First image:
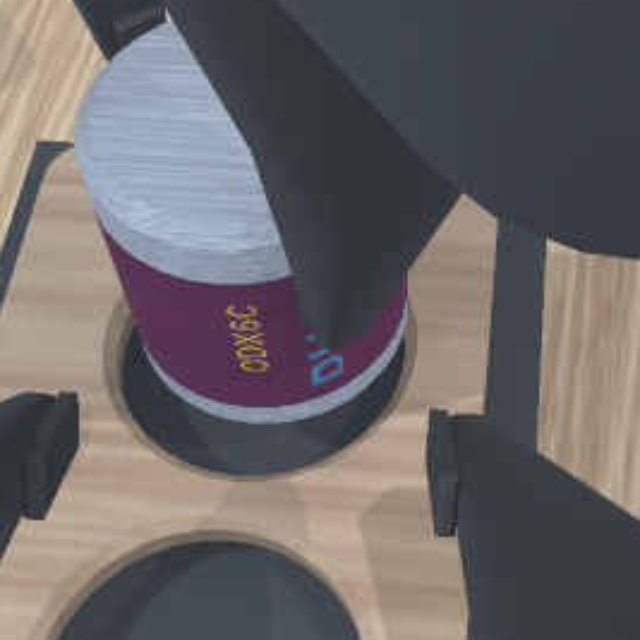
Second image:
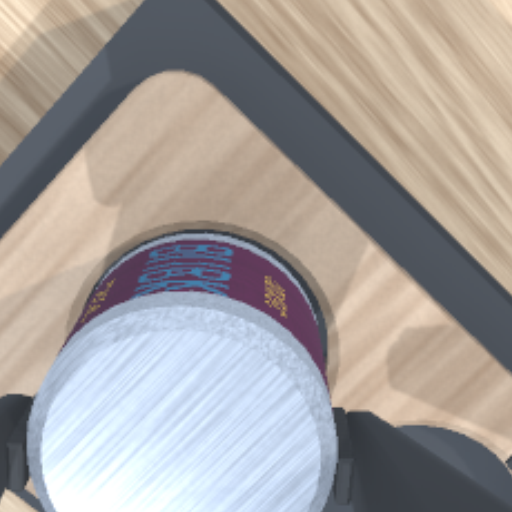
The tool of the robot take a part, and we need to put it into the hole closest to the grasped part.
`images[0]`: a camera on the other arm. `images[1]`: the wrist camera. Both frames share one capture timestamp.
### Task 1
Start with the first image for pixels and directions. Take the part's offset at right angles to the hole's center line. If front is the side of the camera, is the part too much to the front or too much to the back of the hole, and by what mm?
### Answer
Too much to the back, 1.1 mm.
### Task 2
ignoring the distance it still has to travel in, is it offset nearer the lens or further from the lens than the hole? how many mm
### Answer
further from the lens, 1.1 mm
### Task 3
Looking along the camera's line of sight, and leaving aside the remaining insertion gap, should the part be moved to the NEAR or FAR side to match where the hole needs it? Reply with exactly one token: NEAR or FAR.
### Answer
NEAR
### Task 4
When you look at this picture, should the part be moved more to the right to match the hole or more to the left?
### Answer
left
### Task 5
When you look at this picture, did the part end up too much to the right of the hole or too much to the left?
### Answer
right
